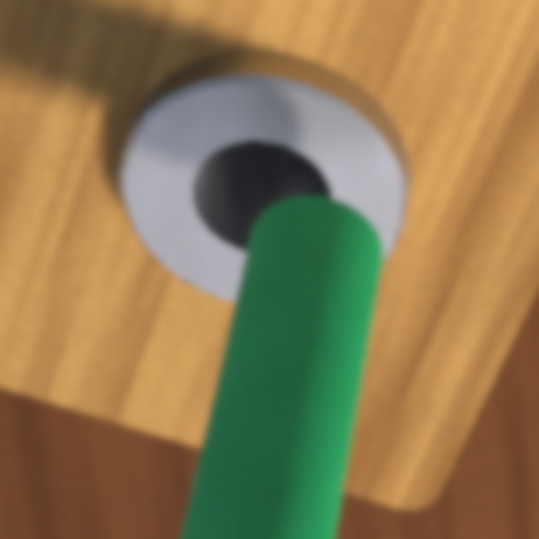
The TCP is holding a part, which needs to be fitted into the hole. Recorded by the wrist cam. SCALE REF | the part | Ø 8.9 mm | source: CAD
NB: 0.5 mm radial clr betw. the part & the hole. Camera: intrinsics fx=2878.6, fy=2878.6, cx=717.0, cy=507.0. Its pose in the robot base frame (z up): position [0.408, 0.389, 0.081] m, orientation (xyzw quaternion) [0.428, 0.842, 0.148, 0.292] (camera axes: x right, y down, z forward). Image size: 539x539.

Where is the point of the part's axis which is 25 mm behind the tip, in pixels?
[266, 497]
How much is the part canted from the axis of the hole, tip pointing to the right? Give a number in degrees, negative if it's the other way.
1
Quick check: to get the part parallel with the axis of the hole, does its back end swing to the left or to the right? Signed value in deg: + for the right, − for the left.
1
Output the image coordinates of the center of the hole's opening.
[262, 198]
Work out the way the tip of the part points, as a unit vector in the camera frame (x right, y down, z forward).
[0.02, -0.67, 0.74]
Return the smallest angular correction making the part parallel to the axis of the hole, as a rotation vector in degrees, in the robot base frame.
[-1, 0, 0]
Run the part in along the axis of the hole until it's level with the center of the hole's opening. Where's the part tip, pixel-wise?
[332, 159]
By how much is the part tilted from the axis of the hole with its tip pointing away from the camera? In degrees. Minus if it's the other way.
0
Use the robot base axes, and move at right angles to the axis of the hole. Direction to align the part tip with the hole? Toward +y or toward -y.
-y
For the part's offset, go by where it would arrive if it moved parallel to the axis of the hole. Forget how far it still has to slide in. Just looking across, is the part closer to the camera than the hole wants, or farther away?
closer
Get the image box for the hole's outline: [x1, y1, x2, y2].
[192, 140, 333, 255]
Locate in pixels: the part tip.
[316, 249]
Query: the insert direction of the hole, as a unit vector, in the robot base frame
[0.04, -0.39, -0.92]
